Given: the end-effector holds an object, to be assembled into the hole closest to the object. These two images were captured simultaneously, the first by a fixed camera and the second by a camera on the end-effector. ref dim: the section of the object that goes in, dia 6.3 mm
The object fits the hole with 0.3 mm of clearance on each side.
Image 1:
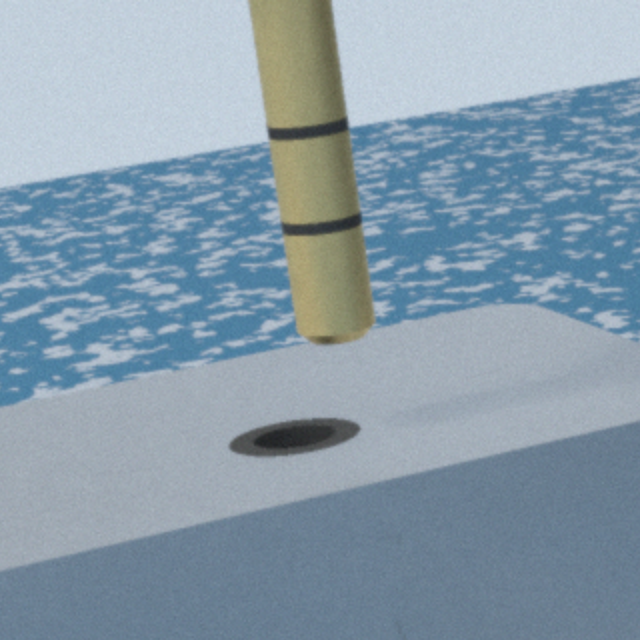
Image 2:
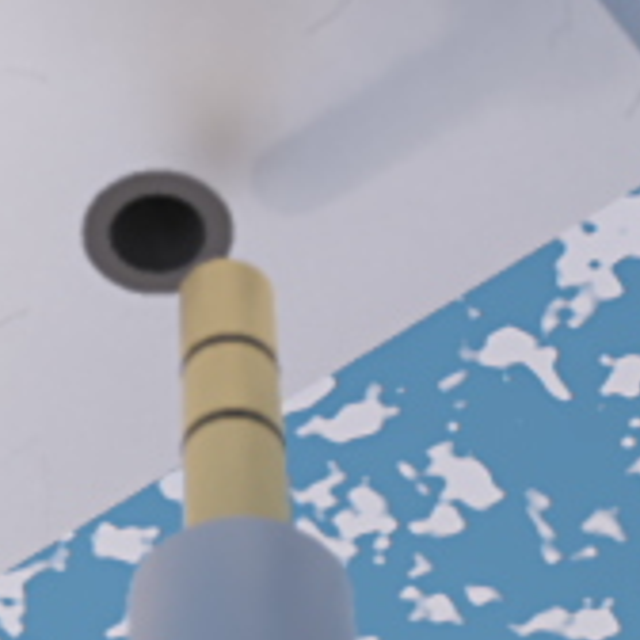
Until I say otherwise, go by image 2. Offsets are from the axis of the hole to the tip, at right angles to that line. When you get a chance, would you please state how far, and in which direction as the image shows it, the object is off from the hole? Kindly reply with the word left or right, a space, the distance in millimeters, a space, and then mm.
right 5 mm
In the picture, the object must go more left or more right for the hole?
More left
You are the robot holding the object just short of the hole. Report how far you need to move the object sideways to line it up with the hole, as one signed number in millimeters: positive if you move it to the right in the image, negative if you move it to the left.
-5 mm
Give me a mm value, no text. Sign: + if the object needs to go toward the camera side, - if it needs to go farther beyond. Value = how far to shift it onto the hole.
-1
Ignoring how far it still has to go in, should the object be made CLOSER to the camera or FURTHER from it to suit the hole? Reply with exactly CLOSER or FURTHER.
FURTHER
